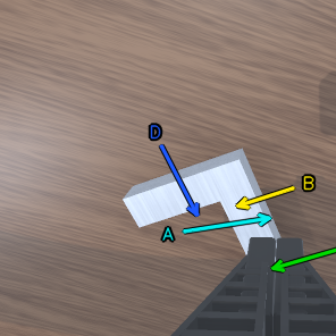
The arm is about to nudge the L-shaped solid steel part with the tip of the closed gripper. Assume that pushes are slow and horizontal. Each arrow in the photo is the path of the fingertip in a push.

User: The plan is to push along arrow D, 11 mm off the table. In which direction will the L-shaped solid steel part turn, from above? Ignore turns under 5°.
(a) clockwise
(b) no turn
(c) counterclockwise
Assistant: c
